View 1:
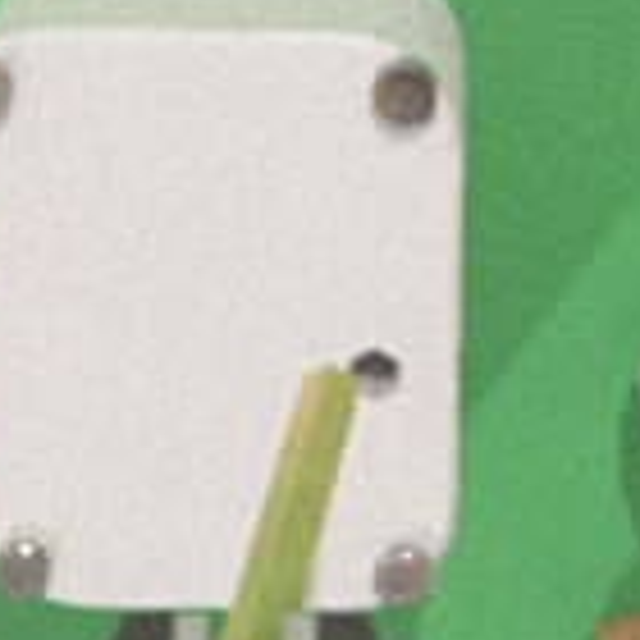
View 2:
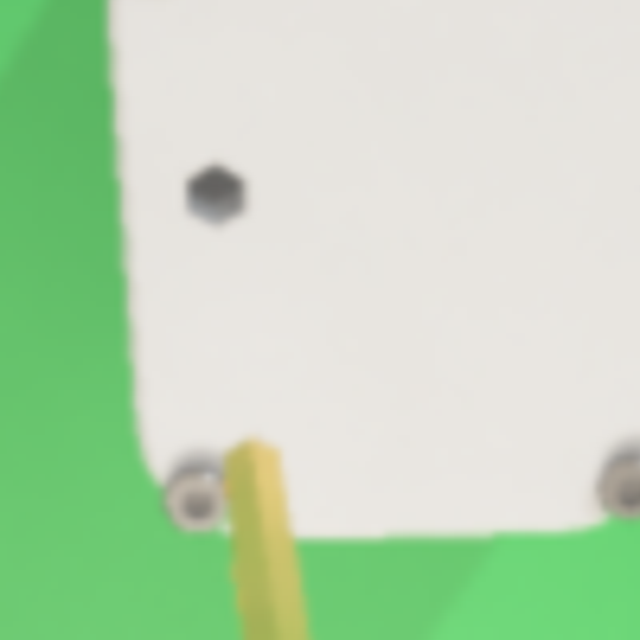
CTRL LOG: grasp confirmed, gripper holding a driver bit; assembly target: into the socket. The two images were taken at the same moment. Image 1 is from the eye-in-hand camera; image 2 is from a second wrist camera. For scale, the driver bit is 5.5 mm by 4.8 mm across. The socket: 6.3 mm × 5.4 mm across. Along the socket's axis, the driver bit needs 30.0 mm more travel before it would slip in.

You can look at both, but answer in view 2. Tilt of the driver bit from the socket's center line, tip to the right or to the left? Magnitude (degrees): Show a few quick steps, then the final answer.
Tip at (251, 463)
20 mm back along its center line: (267, 579)
If it were straight, that would be at (251, 578)
The difference has a component of 16.1 px to the right
At about 12.87 px/mm, that's 16.1 / 12.87 = 1.3 mm
Its back end leans asin(1.3 / 20) = 4° that way, so its tip points to the left
=> 4 degrees left
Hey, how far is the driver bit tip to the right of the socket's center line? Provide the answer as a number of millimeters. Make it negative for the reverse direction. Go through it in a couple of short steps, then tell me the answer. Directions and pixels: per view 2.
Tip at (251, 463), socket at (216, 195)
Gap along the axis ≈ 30.0 mm
Pushed straight in, it lands at (252, 319)
Its miss has a component of 38.3 px to the right
Scale that way ≈ 10.94 px/mm
Offset = 38.3 / 10.94 = 3.5 mm
=> 3.5
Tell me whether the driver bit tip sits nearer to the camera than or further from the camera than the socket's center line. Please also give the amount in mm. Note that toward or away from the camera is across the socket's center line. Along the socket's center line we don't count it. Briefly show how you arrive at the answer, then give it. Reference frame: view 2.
View 2: tip at (251, 463), socket at (216, 195)
View 1: tip at (330, 388), socket at (374, 375)
Let g be the gap along the axis, d the offset away from view 2's camera, and s the offset to the right in view 2
s ≈ 3.5 mm
In view 2 it looks 21.8 mm out along the axis: 0.36 g + 0.93 d - 0.02 s = 21.8
In view 1 it looks 1.6 mm out along the axis: 0.41 g - 0.91 d + 0.03 s = 1.6
Solving: g = 30.0 mm, d = 11.9 mm
=> 11.9 mm further
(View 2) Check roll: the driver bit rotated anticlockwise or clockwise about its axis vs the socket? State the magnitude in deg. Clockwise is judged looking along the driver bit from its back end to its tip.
0 degrees
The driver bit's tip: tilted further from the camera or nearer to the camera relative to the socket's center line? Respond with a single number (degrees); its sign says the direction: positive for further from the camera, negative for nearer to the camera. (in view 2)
0
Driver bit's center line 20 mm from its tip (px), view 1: (302, 485)
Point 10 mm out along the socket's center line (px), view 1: (370, 416)
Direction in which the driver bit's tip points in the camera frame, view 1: [0.11, -0.53, 0.84]
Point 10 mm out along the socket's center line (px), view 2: (214, 237)
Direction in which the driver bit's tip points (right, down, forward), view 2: [-0.11, -0.55, 0.83]
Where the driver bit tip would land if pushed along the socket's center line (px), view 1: (347, 264)
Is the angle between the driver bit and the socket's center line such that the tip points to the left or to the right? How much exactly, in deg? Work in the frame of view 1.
4 degrees right
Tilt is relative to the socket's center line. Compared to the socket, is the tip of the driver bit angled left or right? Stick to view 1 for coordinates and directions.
Right.
